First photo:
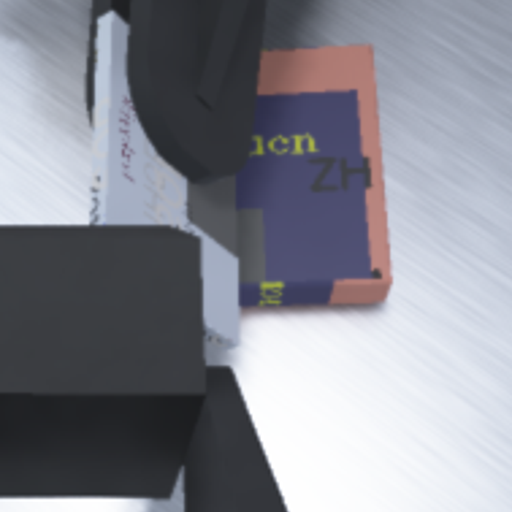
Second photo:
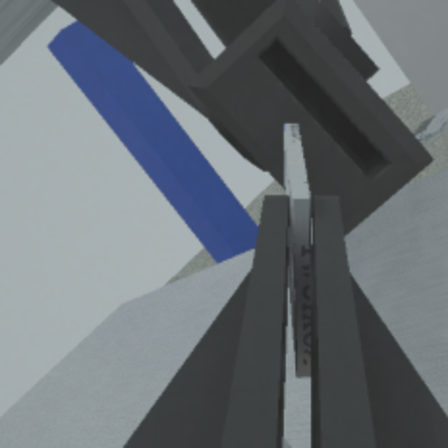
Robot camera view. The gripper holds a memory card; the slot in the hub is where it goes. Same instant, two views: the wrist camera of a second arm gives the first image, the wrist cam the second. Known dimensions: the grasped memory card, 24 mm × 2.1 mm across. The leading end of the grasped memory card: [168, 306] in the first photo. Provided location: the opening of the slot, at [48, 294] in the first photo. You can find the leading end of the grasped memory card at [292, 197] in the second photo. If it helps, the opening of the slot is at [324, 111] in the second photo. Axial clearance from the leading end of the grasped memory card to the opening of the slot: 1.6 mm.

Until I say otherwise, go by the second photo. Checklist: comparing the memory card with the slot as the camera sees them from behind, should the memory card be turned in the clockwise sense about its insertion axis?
No
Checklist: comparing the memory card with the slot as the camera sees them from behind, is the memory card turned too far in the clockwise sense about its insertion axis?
Yes
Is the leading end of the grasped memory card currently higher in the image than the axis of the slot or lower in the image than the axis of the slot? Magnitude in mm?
lower, 13 mm
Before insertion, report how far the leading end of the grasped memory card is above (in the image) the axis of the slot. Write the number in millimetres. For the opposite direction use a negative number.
-13
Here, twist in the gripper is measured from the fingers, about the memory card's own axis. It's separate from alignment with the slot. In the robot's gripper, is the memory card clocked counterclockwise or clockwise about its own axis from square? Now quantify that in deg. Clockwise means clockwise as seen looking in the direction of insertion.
counterclockwise, 2 degrees
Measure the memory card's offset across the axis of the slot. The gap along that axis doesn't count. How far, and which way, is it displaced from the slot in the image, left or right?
5 mm left
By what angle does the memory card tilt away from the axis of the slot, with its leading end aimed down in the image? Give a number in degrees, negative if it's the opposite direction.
-6
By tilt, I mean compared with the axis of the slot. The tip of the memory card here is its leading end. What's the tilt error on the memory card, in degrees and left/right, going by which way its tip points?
3° left
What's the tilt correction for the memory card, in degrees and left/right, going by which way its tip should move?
3° right
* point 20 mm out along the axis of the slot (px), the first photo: [51, 122]
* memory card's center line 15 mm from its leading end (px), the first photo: [169, 190]
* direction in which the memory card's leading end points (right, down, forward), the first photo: [-0.04, 0.90, -0.43]
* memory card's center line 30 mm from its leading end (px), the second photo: [302, 284]
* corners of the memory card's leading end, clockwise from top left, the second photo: [283, 123], [297, 122], [300, 267], [287, 268]
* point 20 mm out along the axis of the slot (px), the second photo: [328, 133]
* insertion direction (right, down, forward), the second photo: [0.02, -0.26, 0.96]
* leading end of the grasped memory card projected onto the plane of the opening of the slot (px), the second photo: [292, 195]
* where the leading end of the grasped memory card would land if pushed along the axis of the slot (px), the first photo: [169, 320]
